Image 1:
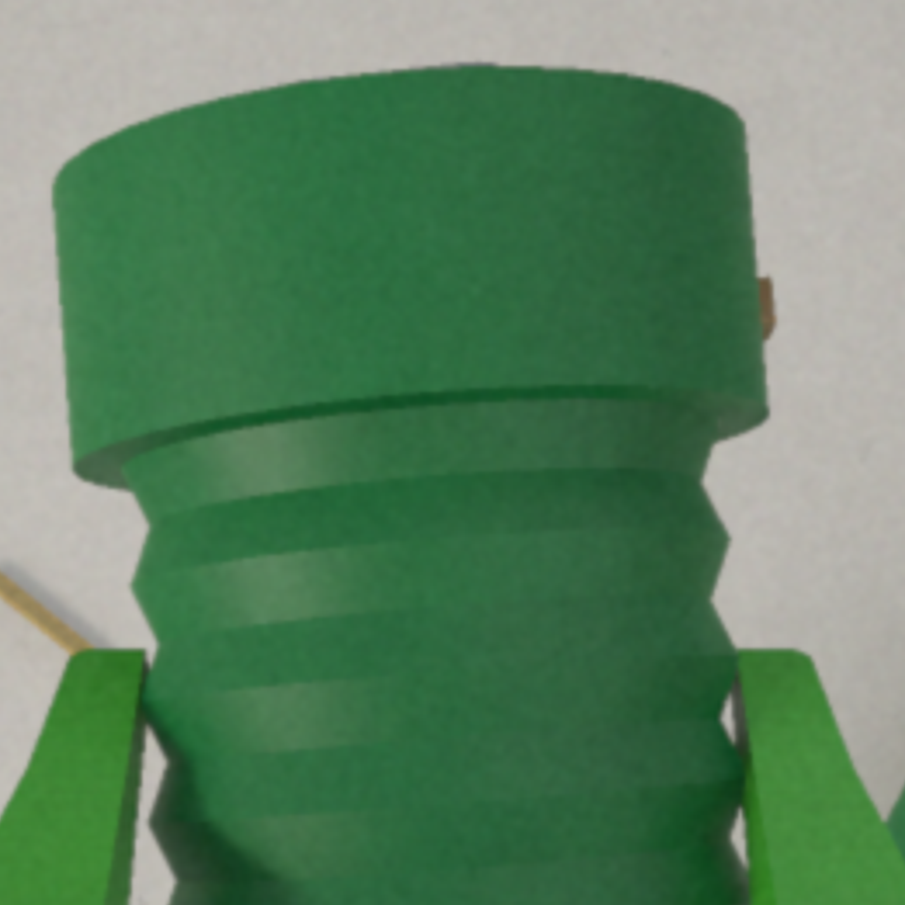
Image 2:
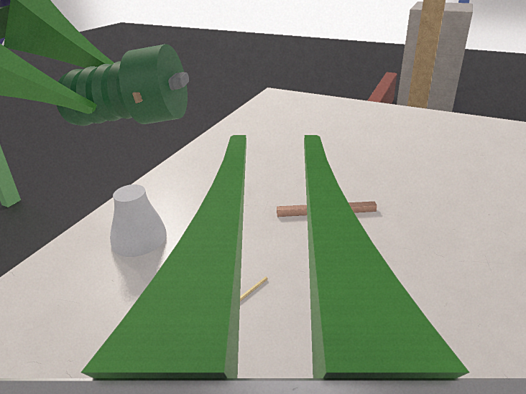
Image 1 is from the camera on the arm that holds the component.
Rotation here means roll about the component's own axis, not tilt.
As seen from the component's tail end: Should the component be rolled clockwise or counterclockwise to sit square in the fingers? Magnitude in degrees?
clockwise, 5°

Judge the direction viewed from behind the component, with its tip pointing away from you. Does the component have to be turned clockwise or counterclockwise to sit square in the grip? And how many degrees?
clockwise, 5°

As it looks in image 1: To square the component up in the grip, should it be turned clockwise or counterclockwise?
clockwise

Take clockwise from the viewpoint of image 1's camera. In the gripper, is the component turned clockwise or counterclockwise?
counterclockwise
